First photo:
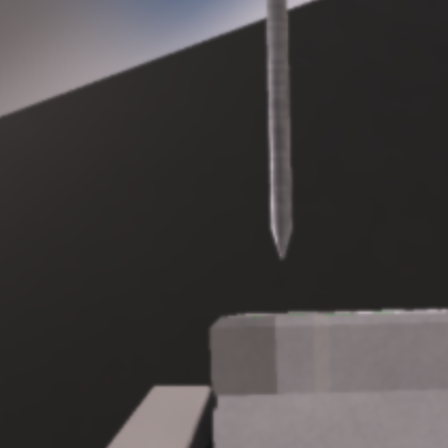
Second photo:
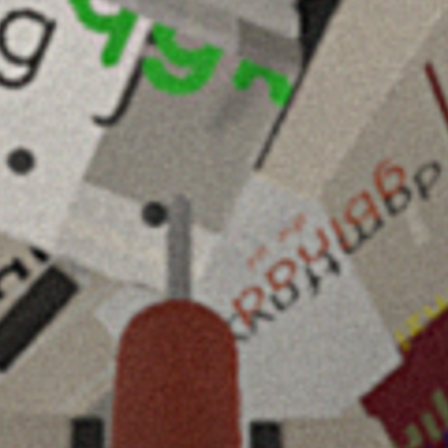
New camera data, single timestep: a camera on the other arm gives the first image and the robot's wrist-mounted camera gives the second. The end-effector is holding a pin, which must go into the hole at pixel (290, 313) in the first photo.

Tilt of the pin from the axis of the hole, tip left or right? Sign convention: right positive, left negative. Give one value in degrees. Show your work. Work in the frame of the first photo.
Tip at (282, 259)
20 mm back along its center line: (277, 54)
If it were straight, that would be at (276, 56)
The difference has a component of 1.9 px right
At about 10.29 px/mm, that's 1.9 / 10.29 = 0.2 mm
Its rear end leans asin(0.2 / 20) = 1° that way, so its tip points left
So: -1
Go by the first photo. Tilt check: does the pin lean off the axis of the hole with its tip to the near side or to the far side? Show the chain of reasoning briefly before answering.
If it were straight, the pin would be seen about 92° from end-on
It's seen about 89° from end-on
Its rear end leans 92 - 89 = 3° to the near side, so its tip points to the far side
So: Far side
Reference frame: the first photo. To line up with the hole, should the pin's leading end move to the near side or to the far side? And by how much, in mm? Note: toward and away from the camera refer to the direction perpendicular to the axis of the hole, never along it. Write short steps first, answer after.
The first photo: tip at (282, 259), hole at (290, 313)
The second photo: tip at (180, 194), hole at (154, 214)
Let g be the gap along the axis, d the offset away from the first photo's camera, and s the offset to the right in the first photo
s ≈ -0.7 mm
In the first photo it looks 5.4 mm out along the axis: 1.0 g + 0.01 d = 5.4
In the second photo it looks -1.8 mm out along the axis: 0.42 g + 0.87 d - 0.25 s = -1.8
Solving: g = 5.4 mm, d = -4.9 mm
So: Far side, 4.9 mm
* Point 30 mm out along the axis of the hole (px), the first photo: (282, 22)
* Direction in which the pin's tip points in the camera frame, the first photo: [0.00, 0.99, 0.12]
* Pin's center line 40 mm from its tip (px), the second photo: (176, 417)
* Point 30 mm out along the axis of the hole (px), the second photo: (142, 388)
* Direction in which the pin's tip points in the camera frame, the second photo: [0.00, -0.42, 0.91]
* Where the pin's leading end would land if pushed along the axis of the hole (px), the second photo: (181, 168)
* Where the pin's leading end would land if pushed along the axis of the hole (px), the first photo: (284, 314)
